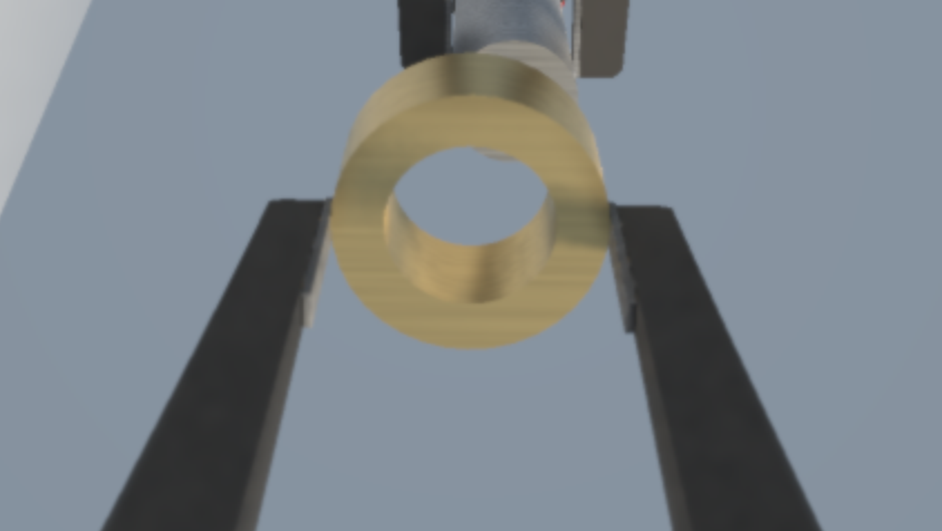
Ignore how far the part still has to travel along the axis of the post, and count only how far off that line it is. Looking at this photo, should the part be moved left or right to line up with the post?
It should be moved right.
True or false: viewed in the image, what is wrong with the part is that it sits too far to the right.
False
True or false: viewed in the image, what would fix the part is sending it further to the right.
True
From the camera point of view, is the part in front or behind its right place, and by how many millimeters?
Behind, 2.0 mm
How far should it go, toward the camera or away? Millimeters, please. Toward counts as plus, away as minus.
+2.0 mm
